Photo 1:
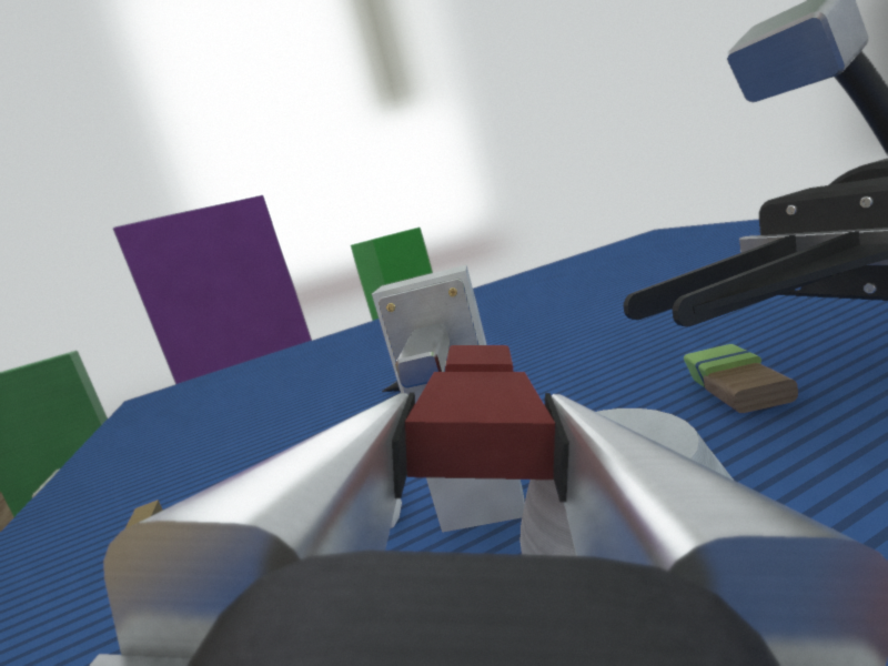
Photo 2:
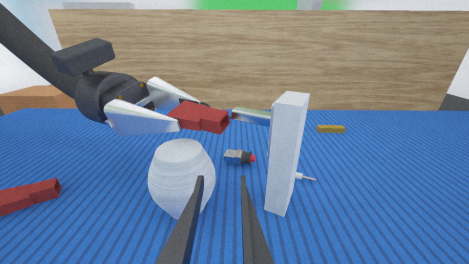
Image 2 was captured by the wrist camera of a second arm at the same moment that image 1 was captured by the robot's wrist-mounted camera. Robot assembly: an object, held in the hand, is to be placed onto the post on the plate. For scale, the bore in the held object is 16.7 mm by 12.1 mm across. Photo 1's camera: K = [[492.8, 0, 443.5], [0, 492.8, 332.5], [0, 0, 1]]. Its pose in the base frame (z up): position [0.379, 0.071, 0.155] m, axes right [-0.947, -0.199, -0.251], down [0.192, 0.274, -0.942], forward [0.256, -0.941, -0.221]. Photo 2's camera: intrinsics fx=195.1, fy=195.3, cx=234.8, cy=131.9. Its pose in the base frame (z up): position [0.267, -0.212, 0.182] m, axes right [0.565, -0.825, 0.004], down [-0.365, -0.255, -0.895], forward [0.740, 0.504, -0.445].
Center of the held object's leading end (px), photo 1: (479, 367)
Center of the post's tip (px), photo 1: (418, 371)
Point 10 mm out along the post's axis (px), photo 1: (415, 380)
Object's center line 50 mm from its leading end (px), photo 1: (479, 426)
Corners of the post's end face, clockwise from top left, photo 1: (397, 363), (433, 354), (440, 378), (403, 386)
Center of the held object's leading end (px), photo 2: (224, 122)
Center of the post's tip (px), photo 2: (234, 112)
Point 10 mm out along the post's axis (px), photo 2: (226, 111)
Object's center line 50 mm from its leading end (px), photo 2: (186, 114)
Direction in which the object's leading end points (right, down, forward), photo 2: [0.89, 0.20, -0.40]
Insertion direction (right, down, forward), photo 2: [0.89, 0.20, -0.40]
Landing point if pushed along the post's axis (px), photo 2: (224, 122)
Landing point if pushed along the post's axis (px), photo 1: (479, 367)

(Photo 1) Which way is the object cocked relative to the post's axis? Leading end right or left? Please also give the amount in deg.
0 deg

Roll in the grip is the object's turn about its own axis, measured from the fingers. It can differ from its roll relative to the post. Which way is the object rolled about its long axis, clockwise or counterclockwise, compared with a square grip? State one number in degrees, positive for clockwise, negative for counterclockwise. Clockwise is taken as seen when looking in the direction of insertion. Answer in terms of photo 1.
0

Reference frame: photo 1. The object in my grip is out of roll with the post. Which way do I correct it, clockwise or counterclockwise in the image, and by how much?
Counterclockwise, by 13°.

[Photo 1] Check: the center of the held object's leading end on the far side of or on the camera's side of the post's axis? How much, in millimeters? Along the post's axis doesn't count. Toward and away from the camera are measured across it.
Camera's side, 5.6 mm

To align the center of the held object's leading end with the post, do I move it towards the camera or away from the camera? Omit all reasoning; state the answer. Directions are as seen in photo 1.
Away

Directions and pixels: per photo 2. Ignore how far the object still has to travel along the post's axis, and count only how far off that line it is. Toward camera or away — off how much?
18.4 mm toward the camera.
